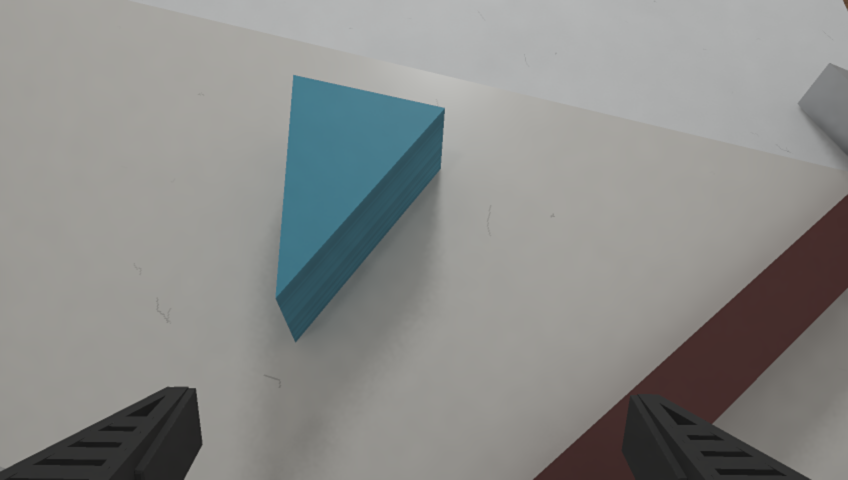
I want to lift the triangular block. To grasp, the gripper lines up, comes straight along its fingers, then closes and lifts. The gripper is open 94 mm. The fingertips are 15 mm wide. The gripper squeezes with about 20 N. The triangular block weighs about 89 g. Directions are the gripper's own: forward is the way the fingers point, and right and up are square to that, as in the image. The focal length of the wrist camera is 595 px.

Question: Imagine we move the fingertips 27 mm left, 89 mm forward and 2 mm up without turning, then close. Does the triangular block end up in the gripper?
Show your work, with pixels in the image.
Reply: Open fingertips: [211, 260] and [472, 265]
Their height above the table: 12 mm
Way in: clear.
The fingers overlap it by 36 mm from their tips.
Width at the pads: 20 mm
Once gripped, the pads press on it about 20° from head-on.
Weight: about 89 g
Center of mass: [346, 181]
The pads can hold that.
Answer: Yes.

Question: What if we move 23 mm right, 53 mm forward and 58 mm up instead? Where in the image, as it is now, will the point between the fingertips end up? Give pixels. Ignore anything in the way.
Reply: [501, 122]

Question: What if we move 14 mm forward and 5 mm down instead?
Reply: [413, 401]

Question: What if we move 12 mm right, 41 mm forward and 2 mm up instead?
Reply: [458, 325]

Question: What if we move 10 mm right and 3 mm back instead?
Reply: [461, 429]
